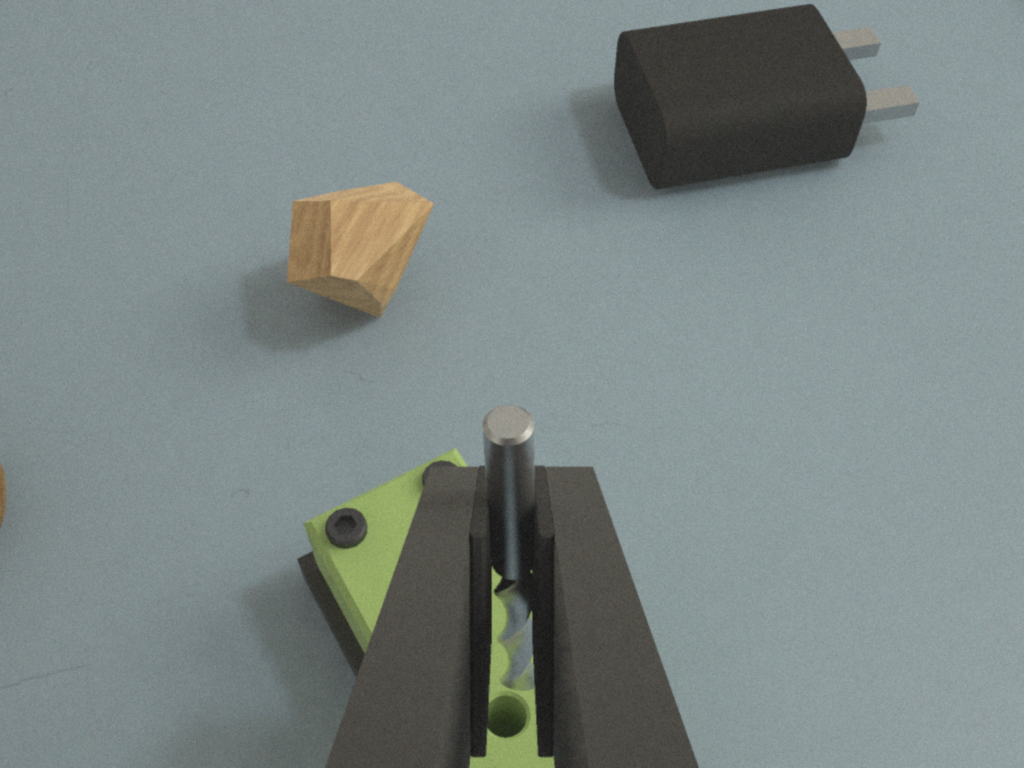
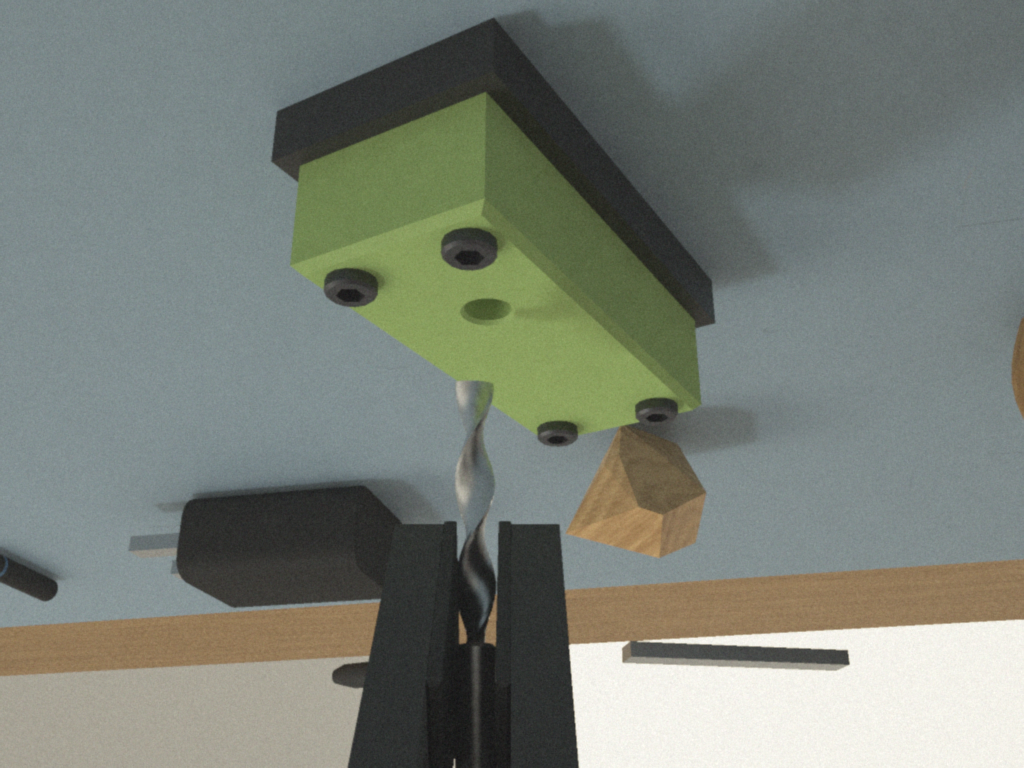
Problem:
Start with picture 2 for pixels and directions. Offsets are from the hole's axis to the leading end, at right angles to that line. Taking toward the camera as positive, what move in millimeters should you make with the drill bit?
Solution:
1.5 mm
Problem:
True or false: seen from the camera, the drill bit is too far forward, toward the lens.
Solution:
False
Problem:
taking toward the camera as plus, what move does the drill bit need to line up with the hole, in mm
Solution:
+1.5 mm
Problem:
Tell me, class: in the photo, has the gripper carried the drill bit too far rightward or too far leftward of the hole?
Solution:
It has carried it too far leftward.
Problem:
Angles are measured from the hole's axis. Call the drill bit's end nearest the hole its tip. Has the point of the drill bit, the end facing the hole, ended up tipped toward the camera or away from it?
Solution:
Toward the camera
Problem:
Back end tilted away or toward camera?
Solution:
away
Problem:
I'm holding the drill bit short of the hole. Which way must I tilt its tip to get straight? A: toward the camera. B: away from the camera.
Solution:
B
